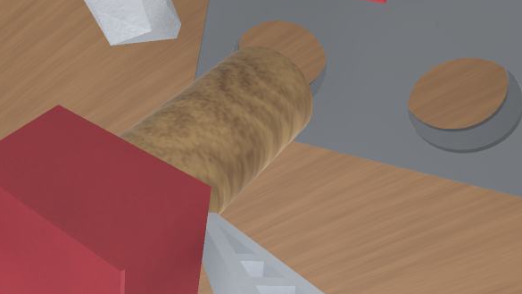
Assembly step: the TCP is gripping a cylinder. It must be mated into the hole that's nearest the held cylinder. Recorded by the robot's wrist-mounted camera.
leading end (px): x=263, y=93
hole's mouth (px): x=277, y=66
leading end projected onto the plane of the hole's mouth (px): x=273, y=67
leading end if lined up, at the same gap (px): x=268, y=93
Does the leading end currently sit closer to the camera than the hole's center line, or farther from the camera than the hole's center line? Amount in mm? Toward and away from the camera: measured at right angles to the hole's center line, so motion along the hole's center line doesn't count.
farther, 0.6 mm
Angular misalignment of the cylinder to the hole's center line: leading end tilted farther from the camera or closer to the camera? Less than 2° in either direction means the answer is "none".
closer
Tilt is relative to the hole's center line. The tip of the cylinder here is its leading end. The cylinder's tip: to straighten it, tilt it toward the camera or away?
Away, by 16°.
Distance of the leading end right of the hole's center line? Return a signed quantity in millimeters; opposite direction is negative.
-1.2
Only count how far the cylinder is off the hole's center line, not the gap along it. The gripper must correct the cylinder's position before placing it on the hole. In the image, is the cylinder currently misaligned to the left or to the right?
To the left
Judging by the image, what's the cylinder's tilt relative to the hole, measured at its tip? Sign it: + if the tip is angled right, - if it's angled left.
19°
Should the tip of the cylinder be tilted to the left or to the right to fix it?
The tip should be tilted to the left.
